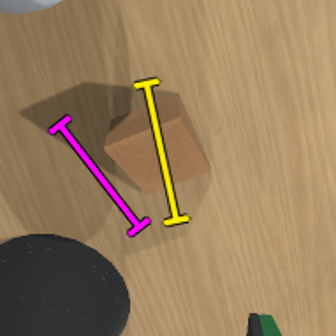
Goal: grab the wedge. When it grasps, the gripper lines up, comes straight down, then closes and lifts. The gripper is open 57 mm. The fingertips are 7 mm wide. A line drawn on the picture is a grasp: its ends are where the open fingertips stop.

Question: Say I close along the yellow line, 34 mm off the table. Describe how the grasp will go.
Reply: The fingers miss it, and close on air.
